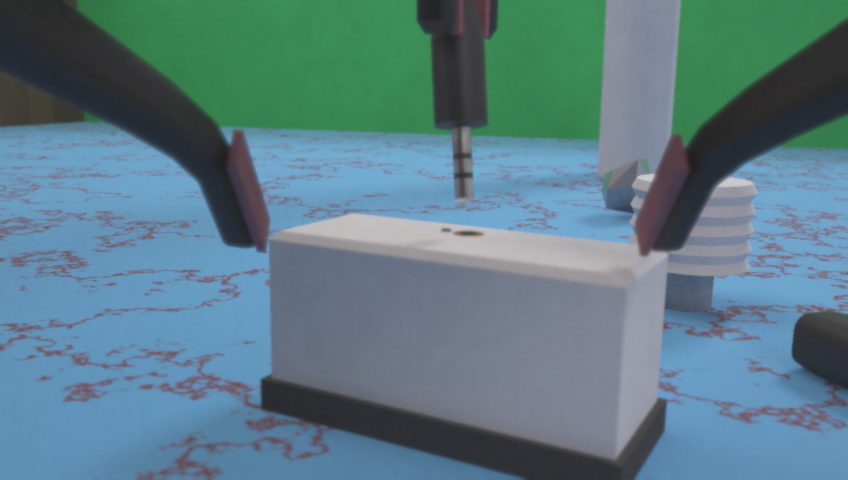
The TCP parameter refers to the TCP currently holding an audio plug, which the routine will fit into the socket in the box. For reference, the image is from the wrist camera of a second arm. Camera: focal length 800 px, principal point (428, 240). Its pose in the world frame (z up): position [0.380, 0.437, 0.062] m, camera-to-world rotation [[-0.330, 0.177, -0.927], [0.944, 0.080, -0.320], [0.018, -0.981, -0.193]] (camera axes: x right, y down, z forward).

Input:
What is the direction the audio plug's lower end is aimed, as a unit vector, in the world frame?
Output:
[0.20, 0.13, -0.97]

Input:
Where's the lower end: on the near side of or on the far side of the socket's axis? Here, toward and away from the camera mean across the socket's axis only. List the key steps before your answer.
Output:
Lower end at (464, 201), socket at (468, 233)
Gap along the axis ≈ 6.4 mm
Pushed straight in, it lands at (463, 236)
Its miss has a component of 2.9 px to the near side
Scale that way ≈ 1.0 px/mm
Offset = 2.9 / 1.0 = 2.9 mm
=> near side

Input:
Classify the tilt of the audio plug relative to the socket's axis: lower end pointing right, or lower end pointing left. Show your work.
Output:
Lower end at (464, 201)
20 mm back along its center line: (459, 92)
If it were straight, that would be at (467, 90)
The difference has a component of 7.8 px left
At about 5.56 px/mm, that's 7.8 / 5.56 = 1.4 mm
Its tail end leans asin(1.4 / 20) = 4° that way, so its lower end points right
=> right

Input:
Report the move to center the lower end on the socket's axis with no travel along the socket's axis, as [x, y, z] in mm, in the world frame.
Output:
[-3.0, 0.0, 0.0]

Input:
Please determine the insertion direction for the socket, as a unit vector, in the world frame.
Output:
[0.00, 0.00, -1.00]

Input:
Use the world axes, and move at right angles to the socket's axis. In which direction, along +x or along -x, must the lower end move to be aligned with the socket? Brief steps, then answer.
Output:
Move right ≈ 0.9 mm, along [-0.28, 0.96, 0.00]
Move to the far side ≈ 2.9 mm, along [-0.96, -0.28, 0.00]
x: 0.9 × -0.28 + 2.9 × -0.96 = -3.0 mm
=> -x

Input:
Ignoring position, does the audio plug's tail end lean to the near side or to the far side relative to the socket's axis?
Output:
far side

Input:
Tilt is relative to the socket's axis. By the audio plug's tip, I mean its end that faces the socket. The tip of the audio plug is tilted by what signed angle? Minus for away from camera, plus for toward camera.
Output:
+13°
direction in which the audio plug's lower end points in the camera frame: [0.04, 1.00, -0.04]
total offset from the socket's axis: 3.0 mm
